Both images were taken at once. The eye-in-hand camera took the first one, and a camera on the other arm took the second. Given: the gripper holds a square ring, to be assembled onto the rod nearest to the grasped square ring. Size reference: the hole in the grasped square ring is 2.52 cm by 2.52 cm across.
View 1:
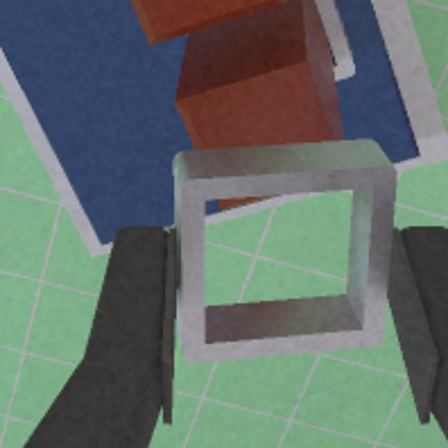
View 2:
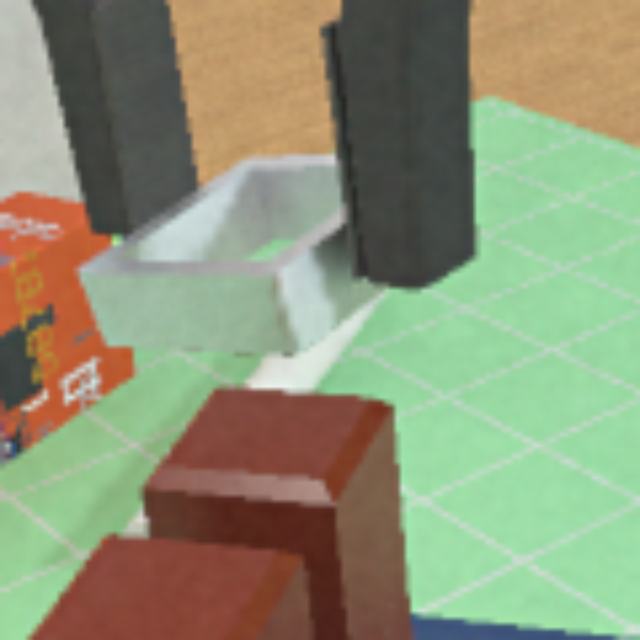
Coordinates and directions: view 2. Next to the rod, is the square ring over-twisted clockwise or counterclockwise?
clockwise

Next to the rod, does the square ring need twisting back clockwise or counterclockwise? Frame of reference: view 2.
counterclockwise

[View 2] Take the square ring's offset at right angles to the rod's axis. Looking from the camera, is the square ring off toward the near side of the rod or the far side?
Far side

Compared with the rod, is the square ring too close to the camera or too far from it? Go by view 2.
Too far

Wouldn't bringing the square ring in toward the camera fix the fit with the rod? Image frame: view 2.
Yes

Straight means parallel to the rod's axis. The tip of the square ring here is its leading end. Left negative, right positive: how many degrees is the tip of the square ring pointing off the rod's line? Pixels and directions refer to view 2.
11.6°

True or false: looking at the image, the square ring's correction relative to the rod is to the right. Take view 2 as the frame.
False

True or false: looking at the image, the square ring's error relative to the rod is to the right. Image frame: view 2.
True

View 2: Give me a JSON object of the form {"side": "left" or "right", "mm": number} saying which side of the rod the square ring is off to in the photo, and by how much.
{"side": "right", "mm": 4}

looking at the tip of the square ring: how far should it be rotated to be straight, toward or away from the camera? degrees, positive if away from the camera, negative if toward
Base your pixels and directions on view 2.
+4.7°

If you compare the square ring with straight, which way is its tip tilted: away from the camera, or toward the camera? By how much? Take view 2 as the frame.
Toward the camera, 4.7 degrees
